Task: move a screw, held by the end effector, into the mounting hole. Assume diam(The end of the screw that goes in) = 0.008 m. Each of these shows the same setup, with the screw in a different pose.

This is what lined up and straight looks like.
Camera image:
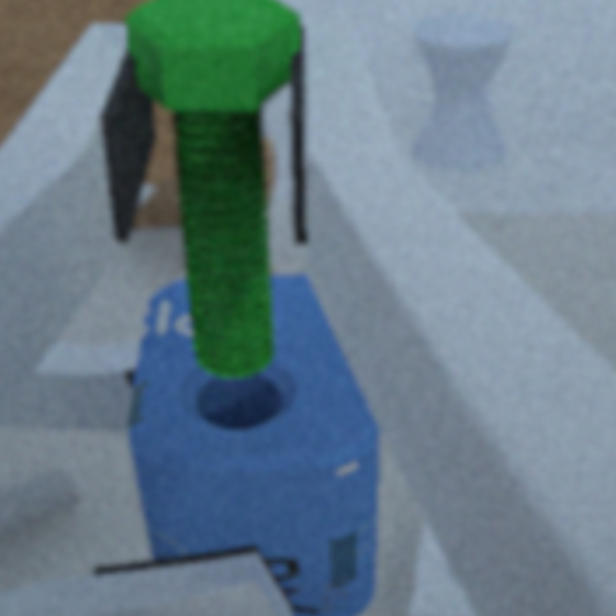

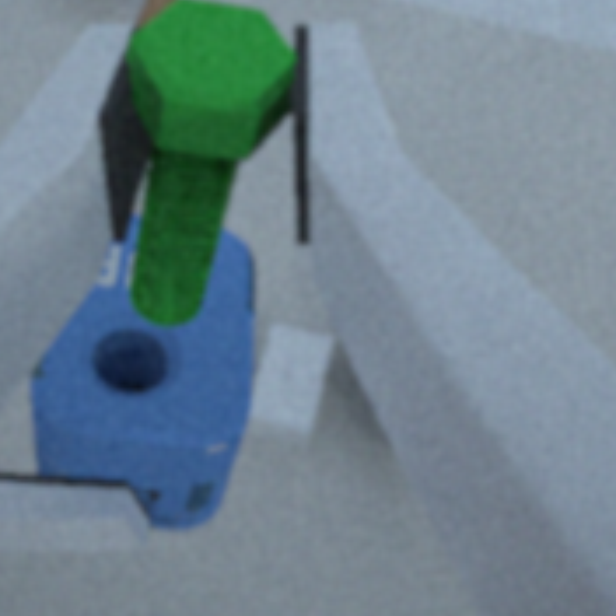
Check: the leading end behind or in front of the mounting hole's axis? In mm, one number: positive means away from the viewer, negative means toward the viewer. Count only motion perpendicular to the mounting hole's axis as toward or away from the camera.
1.7
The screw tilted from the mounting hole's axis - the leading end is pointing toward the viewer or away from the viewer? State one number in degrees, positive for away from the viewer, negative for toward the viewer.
-1
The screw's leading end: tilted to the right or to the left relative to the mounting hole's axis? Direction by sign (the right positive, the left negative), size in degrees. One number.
-2

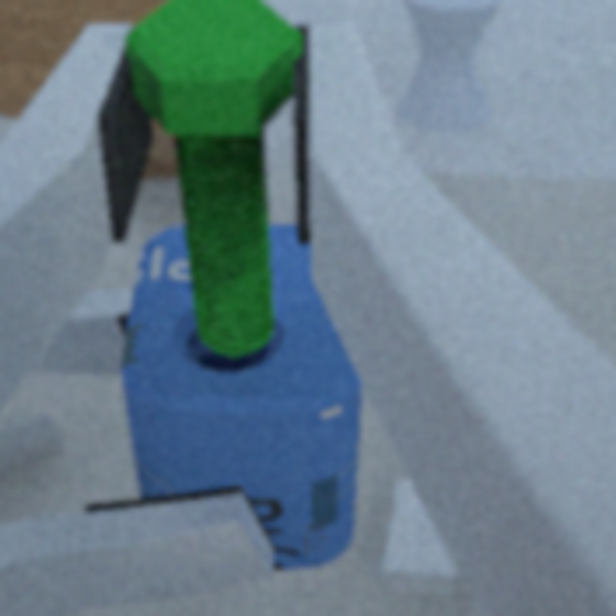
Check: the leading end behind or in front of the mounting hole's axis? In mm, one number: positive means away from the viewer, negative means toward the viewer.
-1.5
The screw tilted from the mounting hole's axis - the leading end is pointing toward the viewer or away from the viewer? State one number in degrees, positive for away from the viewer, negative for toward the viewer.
7
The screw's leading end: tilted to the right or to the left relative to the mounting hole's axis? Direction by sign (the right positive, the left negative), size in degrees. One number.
2

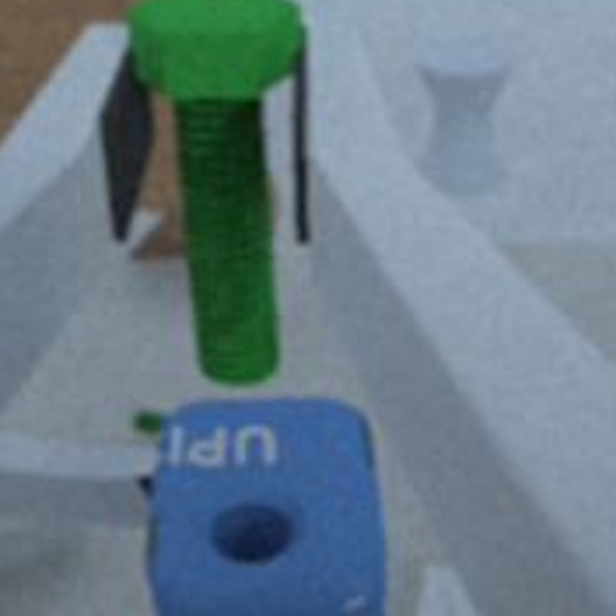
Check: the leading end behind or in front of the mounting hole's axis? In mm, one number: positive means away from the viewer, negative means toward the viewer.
3.8
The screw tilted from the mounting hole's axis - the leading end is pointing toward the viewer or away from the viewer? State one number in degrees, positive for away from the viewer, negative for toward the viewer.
-5
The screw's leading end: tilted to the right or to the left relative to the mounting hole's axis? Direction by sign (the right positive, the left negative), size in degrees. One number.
0
